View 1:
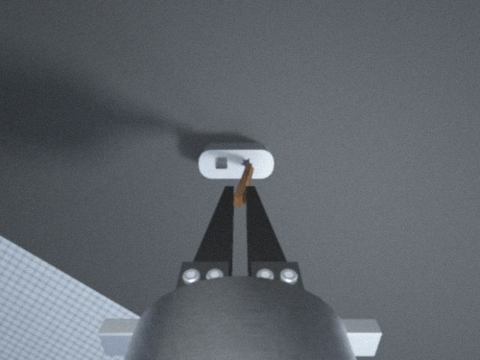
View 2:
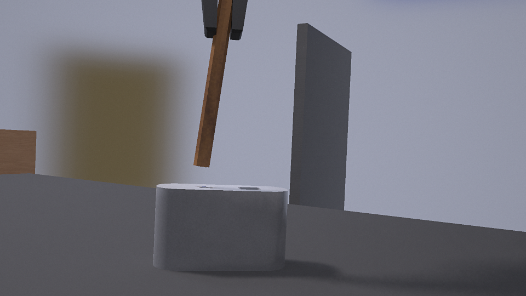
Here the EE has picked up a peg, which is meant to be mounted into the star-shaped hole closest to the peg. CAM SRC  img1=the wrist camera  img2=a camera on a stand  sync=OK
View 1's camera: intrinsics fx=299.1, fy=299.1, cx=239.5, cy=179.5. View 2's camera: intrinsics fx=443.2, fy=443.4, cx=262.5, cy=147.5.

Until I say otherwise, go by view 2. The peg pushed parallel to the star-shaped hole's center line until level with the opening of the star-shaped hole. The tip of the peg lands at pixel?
(200, 186)
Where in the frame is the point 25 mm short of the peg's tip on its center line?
(209, 115)
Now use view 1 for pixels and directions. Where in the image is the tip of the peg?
(249, 166)
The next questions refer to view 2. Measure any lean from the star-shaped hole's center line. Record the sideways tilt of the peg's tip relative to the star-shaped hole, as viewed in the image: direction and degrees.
Left, 6°
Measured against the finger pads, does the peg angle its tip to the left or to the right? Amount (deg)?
Left, 6°
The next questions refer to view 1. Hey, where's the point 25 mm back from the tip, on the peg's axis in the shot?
(246, 174)
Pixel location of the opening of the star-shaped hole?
(246, 163)
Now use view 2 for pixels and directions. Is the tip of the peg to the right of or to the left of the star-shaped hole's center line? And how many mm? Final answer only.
Left, 2.7 mm
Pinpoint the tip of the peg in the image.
(201, 166)
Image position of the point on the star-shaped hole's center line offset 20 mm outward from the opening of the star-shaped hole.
(207, 145)
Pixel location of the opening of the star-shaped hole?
(206, 187)
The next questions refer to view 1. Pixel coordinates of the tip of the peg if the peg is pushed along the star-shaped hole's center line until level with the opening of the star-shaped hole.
(249, 163)
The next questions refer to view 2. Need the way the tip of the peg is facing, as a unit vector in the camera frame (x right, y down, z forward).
[-0.15, 0.99, -0.01]
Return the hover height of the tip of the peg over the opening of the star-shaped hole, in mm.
9.9 mm
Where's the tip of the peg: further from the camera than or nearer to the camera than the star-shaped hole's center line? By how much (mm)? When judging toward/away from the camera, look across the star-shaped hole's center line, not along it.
Further, 0.5 mm
